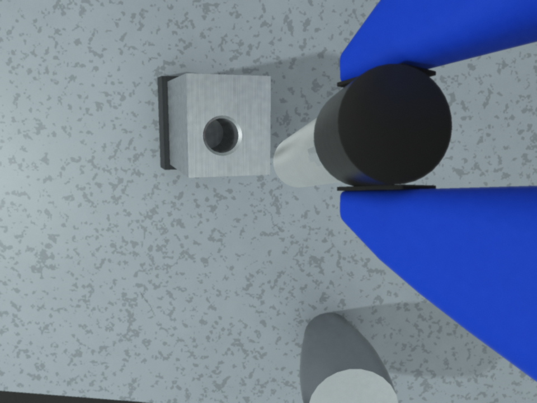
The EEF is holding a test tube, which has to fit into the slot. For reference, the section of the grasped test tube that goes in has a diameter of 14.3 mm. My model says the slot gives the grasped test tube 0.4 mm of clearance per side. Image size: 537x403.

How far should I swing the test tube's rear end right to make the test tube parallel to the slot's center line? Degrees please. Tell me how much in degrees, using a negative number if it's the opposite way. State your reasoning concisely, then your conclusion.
Leading end at (297, 161)
50 mm back along its center line: (358, 138)
If it were straight, that would be at (405, 188)
The difference has a component of 43.7 px left
At about 4.87 px/mm, that's 43.7 / 4.87 = 9.0 mm
Its rear end leans asin(9.0 / 50) = 10° that way, so its leading end points right
Answer: +10

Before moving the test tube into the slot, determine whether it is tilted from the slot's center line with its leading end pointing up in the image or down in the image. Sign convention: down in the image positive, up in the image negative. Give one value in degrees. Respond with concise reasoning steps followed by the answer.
Leading end at (297, 161)
50 mm back along its center line: (358, 138)
If it were straight, that would be at (405, 188)
The difference has a component of 50.9 px up in the image
At about 5.62 px/mm, that's 50.9 / 5.62 = 9.1 mm
Its rear end leans asin(9.1 / 50) = 10° that way, so its leading end points down in the image
Answer: +10

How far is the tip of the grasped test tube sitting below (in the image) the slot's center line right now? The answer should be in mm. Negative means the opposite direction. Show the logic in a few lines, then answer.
Leading end at (297, 161), slot at (222, 135)
Gap along the axis ≈ 82.6 mm
Pushed straight in, it lands at (224, 143)
Its miss has a component of 8.2 px down in the image
Scale that way ≈ 2.3 px/mm
Offset = 8.2 / 2.3 = 3.6 mm
Answer: +3.6

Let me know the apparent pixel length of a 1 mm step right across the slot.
2.2

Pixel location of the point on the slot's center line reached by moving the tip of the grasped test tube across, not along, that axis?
(295, 149)

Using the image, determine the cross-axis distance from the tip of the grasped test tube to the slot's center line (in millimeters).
3.7 mm
